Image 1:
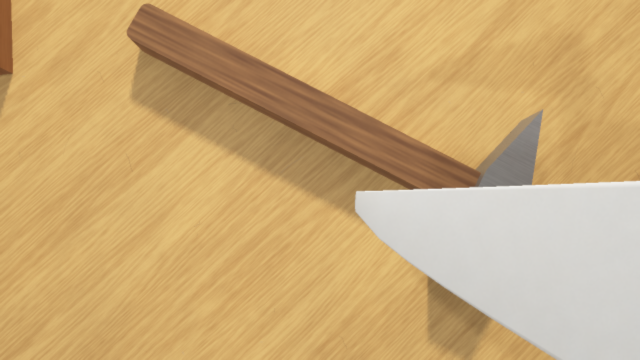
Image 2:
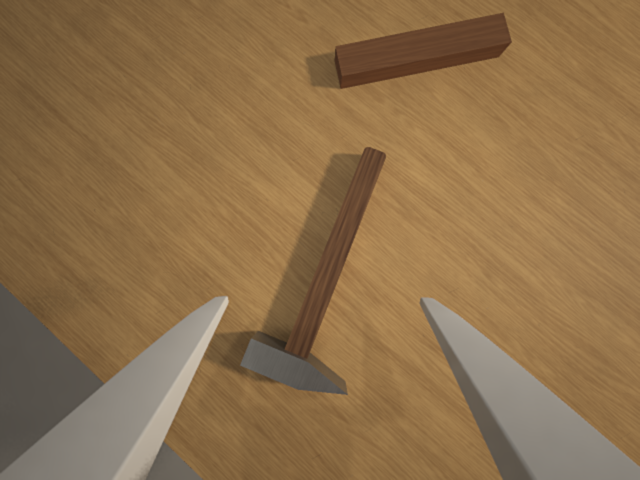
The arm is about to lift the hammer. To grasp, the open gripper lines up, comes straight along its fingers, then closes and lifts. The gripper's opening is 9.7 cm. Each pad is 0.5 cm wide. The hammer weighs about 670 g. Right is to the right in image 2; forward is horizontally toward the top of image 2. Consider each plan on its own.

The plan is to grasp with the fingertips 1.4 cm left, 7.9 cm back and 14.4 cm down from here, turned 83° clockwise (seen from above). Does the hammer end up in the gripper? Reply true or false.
false

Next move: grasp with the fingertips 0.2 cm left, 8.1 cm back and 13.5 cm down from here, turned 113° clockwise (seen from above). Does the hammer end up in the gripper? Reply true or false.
false
